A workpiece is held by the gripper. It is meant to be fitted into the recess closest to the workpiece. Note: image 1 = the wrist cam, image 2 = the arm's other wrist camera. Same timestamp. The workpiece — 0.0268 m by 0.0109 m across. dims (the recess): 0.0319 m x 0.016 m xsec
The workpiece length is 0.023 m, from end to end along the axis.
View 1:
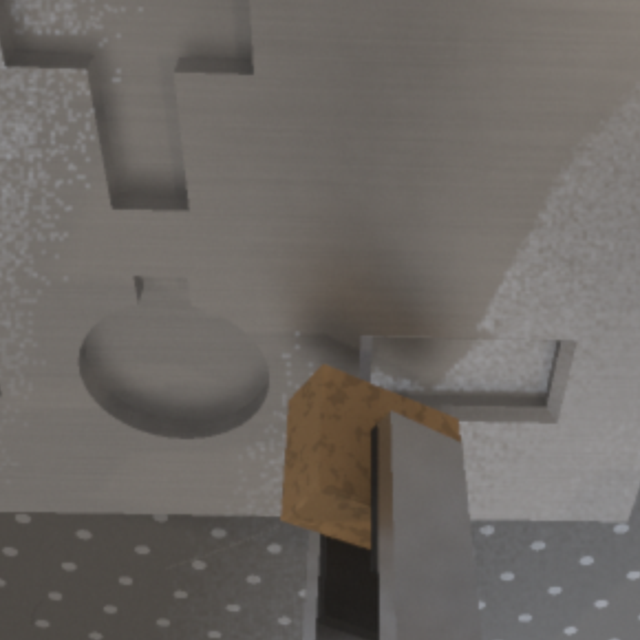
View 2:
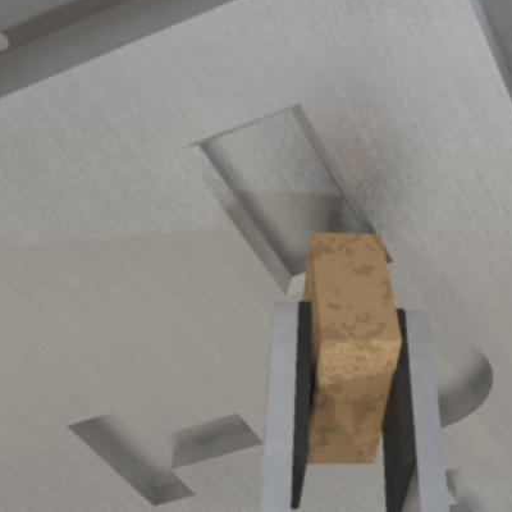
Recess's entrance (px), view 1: [463, 381]
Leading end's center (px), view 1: [375, 407]
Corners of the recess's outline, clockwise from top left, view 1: [372, 344], [563, 349], [548, 415], [369, 411]
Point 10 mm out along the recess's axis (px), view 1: [468, 424]
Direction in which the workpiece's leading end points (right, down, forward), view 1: [-0.02, -0.71, 0.70]
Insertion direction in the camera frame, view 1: [-0.01, -0.64, 0.77]
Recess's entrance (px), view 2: [292, 208]
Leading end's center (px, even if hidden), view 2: [336, 294]
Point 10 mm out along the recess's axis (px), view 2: [289, 252]
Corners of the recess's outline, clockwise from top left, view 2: [197, 153], [292, 117], [377, 257], [291, 285]
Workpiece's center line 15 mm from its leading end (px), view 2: [344, 364]
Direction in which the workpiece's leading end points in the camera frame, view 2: [-0.10, -0.59, 0.80]
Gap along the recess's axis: 6.0 mm
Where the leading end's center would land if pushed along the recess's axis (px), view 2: [336, 267]
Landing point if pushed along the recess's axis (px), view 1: [374, 382]
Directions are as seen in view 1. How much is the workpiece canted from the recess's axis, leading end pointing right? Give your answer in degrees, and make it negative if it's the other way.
0
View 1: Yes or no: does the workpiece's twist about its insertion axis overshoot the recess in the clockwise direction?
Yes
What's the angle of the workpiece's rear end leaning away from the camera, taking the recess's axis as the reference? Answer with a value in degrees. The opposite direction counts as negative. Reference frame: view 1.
6
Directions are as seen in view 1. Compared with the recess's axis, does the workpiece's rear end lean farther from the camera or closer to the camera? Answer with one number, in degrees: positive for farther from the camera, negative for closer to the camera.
6
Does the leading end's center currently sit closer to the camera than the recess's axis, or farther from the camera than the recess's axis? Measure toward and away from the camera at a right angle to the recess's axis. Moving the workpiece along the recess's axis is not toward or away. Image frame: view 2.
Farther
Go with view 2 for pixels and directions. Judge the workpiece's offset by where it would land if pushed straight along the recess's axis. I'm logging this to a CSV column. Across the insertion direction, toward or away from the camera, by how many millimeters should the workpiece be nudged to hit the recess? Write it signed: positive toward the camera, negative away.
13.4
